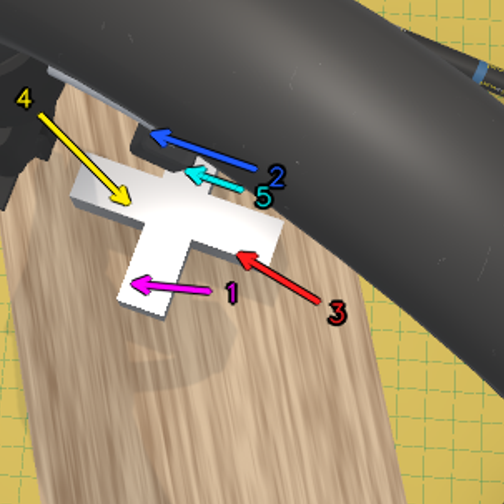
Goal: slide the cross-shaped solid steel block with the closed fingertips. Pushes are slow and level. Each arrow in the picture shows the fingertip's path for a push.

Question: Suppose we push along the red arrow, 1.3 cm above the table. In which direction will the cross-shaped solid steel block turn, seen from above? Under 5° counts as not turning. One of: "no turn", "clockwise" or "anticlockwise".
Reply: no turn
